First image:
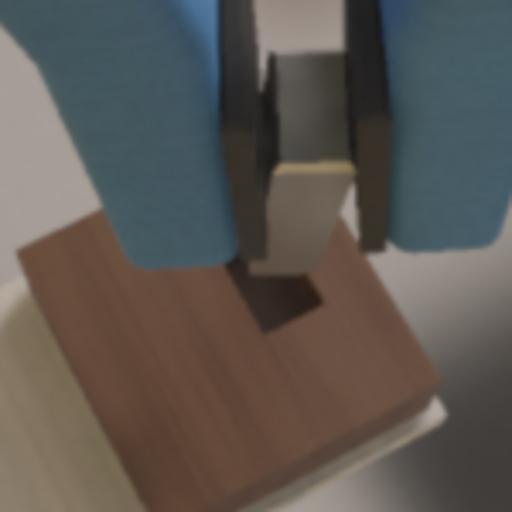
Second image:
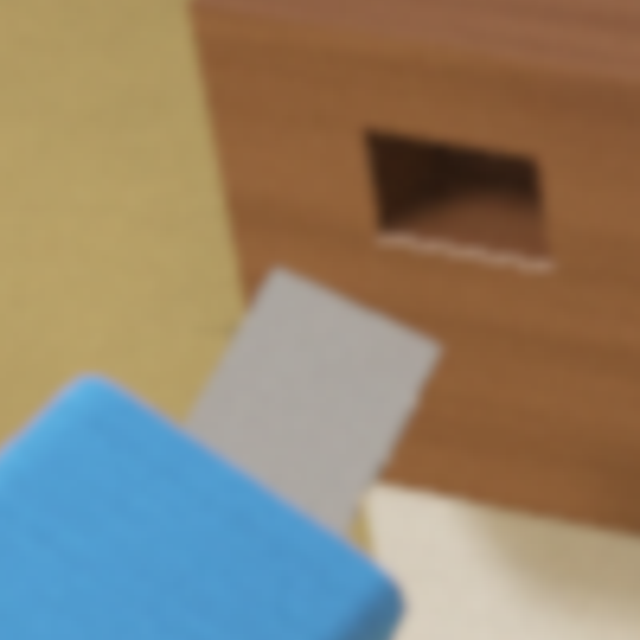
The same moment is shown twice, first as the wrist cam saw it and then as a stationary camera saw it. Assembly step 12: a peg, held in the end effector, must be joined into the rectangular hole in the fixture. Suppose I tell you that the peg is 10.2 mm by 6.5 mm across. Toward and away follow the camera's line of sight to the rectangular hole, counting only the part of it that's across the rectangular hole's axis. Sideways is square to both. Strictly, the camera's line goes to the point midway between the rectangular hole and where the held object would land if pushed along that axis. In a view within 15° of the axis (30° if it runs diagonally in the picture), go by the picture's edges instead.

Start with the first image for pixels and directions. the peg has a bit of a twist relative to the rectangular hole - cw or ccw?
cw

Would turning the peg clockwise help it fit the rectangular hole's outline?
No.

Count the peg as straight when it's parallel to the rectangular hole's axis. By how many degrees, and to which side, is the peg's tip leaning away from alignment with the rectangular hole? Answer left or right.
2.5 degrees, left

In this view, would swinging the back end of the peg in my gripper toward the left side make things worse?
No

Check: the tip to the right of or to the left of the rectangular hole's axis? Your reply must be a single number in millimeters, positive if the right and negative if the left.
0.9

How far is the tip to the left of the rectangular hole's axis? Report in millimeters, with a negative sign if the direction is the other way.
-0.9

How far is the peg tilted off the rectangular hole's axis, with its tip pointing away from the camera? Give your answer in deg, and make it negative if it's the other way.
7.0

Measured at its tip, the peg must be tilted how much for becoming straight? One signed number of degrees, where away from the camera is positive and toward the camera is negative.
-7.0°
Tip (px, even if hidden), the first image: (281, 226)
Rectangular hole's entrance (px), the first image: (269, 277)
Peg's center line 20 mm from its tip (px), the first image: (296, 170)
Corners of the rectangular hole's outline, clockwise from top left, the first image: (214, 250), (274, 219), (324, 304), (263, 335)
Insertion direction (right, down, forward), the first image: [-0.04, 0.43, 0.90]
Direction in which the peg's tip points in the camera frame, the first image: [-0.07, 0.32, 0.95]
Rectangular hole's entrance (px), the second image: (457, 198)
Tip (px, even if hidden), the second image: (345, 338)
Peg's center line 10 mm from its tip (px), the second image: (285, 448)
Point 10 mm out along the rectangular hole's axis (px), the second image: (382, 291)
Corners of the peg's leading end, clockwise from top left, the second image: (285, 272), (431, 342), (404, 403), (260, 335)
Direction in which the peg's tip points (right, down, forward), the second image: [0.21, -0.65, 0.73]
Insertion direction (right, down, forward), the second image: [0.33, -0.61, 0.72]
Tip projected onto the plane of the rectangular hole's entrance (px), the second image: (464, 190)
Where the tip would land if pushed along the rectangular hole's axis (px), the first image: (276, 278)
